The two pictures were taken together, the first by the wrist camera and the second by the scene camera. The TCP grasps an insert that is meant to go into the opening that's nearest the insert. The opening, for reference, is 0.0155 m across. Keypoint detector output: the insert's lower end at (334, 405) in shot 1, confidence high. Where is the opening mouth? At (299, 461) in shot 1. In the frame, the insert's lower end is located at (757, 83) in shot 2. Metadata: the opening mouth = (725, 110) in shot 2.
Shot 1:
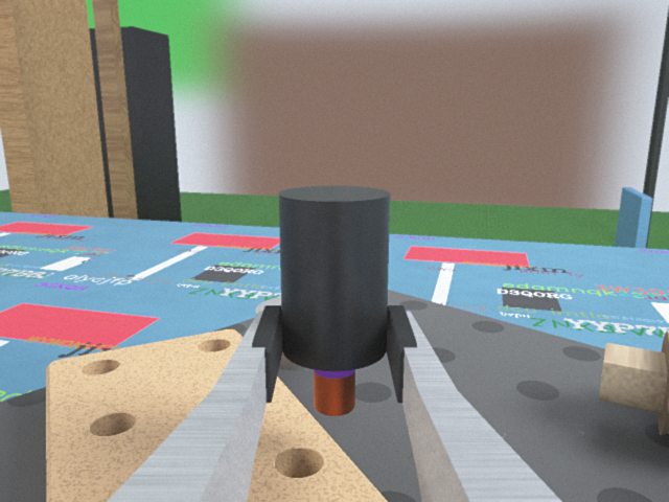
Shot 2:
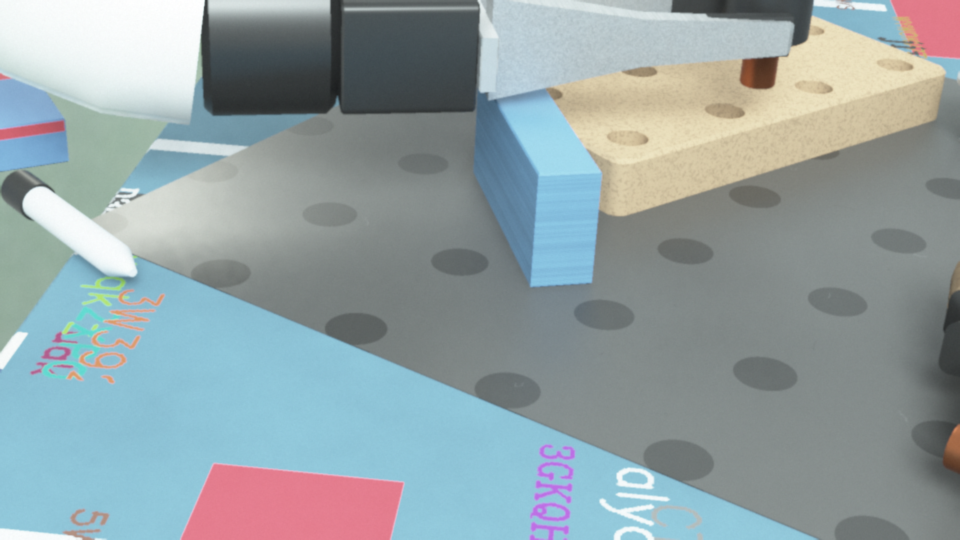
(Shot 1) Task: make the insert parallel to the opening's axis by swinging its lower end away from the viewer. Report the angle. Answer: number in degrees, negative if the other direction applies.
0
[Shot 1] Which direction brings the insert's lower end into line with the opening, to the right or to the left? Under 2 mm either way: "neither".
left
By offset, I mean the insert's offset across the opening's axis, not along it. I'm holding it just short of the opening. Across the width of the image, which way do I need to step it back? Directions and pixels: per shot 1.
To the left.
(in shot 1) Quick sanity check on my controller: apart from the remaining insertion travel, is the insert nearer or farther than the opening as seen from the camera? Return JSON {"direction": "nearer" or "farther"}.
{"direction": "farther"}
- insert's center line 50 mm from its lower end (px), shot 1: (334, 257)
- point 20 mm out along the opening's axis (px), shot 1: (298, 405)
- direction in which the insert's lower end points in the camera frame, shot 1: [0.00, 0.97, 0.24]
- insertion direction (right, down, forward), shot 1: [0.00, 0.97, 0.24]
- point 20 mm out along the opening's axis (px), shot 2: (731, 62)
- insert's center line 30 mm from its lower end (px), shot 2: (767, 7)
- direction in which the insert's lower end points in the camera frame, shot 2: [-0.05, 0.88, 0.48]
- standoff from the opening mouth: 1.59 cm
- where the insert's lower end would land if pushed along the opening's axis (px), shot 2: (751, 121)
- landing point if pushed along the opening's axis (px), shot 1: (334, 448)
